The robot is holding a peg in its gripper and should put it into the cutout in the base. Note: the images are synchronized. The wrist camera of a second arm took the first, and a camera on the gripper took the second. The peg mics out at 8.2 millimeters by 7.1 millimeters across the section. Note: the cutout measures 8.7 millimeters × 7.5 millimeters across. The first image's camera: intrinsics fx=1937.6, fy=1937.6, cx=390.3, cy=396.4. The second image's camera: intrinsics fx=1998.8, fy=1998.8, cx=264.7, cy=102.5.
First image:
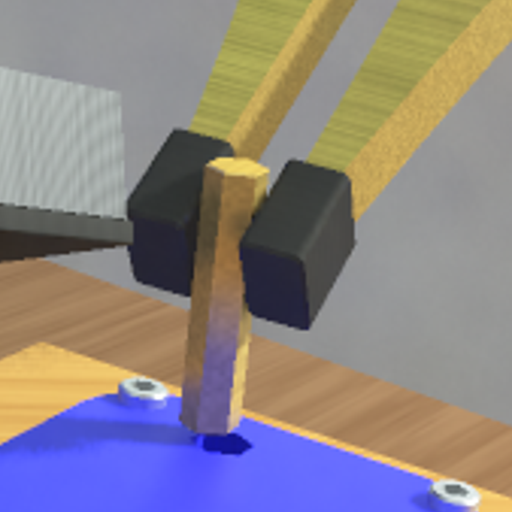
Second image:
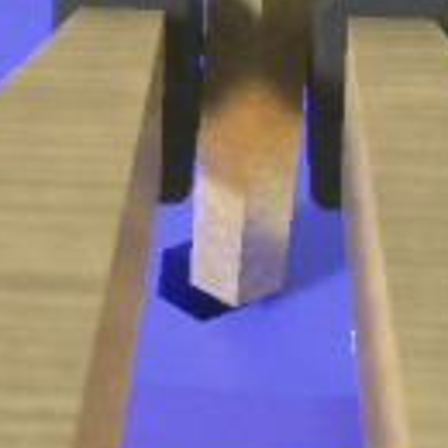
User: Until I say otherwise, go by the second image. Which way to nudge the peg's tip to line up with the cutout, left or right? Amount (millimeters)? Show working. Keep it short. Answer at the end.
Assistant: Tip at [237, 266], cutout at [207, 276]
Gap along the axis ≈ 1.8 mm
Pushed straight in, it lands at [236, 279]
Its miss has a component of 29.3 px right
Scale that way ≈ 12.82 px/mm
Offset = 29.3 / 12.82 = 2.3 mm
Answer: Left, 2.3 mm

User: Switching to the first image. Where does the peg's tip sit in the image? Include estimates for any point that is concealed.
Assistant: [209, 424]

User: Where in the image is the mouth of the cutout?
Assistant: [222, 442]

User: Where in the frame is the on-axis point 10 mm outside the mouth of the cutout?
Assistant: [233, 373]

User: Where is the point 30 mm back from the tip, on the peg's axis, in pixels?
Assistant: [232, 209]

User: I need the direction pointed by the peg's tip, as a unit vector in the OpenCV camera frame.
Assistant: [-0.13, 0.92, 0.37]

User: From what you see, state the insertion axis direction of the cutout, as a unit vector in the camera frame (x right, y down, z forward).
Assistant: [-0.17, 0.92, 0.36]

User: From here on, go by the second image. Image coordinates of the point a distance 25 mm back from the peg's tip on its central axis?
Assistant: [255, 47]

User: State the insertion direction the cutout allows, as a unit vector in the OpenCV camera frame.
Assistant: [-0.03, 0.64, 0.77]

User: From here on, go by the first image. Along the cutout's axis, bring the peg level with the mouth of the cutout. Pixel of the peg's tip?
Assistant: [207, 437]
